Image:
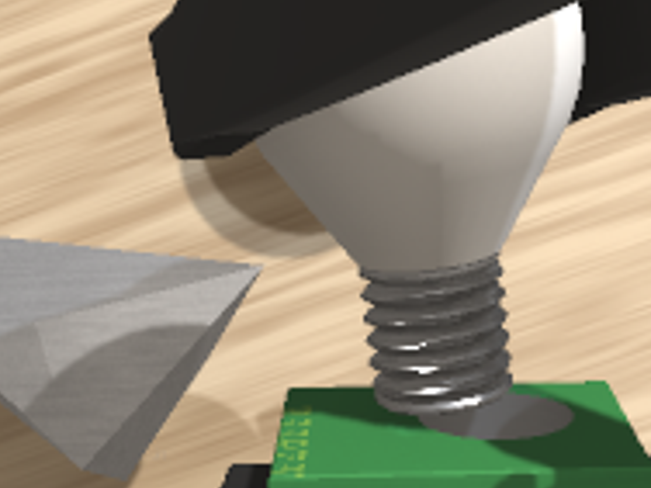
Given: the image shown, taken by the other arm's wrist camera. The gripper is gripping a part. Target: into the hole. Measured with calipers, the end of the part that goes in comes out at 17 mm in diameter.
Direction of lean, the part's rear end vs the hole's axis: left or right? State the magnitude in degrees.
Left, 5°
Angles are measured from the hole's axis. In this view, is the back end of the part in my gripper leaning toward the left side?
Yes
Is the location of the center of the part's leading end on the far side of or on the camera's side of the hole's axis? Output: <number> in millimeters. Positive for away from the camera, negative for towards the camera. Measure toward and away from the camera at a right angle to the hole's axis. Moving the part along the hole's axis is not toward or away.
0.6
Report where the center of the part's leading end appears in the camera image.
(444, 392)
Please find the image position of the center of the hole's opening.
(495, 415)
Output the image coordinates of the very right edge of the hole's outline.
(573, 414)
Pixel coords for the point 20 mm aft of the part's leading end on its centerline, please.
(425, 226)
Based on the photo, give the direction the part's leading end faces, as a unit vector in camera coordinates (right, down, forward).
[0.10, 0.92, 0.38]
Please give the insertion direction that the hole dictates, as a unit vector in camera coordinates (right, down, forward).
[0.01, 0.94, 0.34]
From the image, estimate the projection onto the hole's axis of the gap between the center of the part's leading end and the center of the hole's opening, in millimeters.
2.6 mm
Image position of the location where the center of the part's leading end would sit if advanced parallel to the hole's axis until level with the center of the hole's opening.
(444, 413)
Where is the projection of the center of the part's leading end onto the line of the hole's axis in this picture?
(495, 394)
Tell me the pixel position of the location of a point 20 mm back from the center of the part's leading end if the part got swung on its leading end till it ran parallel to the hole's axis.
(442, 223)
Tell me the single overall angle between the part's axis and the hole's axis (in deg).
6°
